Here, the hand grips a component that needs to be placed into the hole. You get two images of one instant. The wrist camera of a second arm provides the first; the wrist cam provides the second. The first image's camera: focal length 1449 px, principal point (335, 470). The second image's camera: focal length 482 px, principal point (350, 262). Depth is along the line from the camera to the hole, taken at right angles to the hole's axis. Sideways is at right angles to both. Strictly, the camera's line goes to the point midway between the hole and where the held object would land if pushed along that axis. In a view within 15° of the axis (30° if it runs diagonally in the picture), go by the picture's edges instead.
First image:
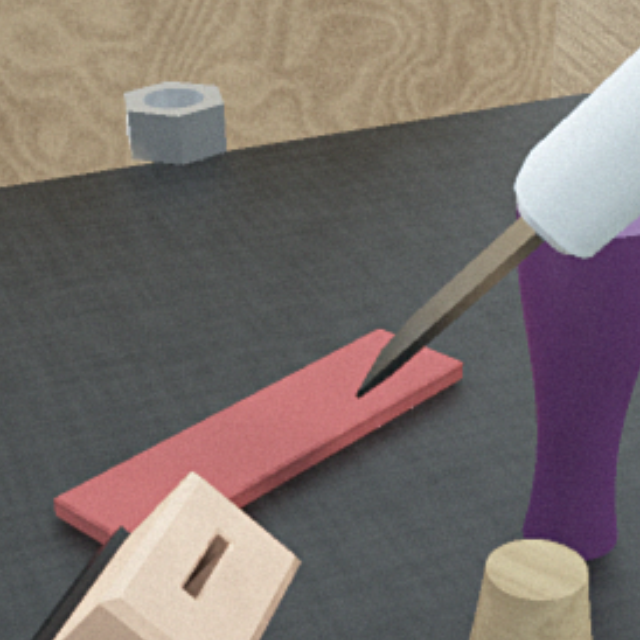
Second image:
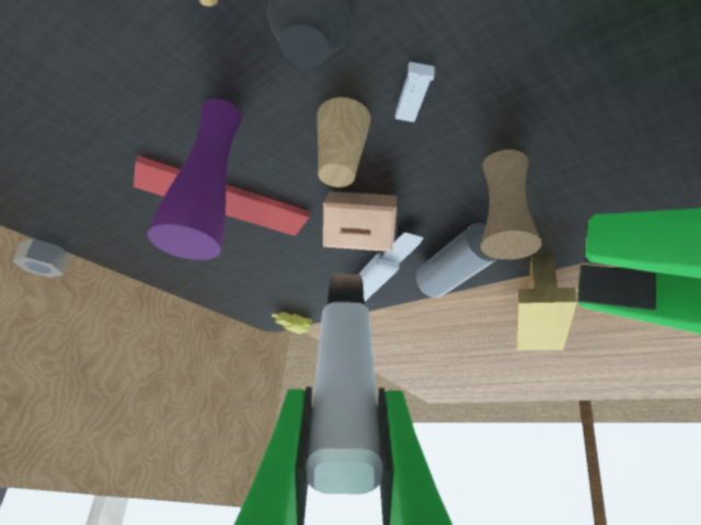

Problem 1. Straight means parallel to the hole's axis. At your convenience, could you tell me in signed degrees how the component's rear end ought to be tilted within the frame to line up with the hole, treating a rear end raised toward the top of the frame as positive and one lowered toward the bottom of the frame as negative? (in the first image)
+2°

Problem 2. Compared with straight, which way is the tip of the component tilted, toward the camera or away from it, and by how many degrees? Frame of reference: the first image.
Away from the camera, 5°

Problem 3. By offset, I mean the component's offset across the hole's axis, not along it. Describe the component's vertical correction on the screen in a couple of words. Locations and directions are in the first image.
Move it down
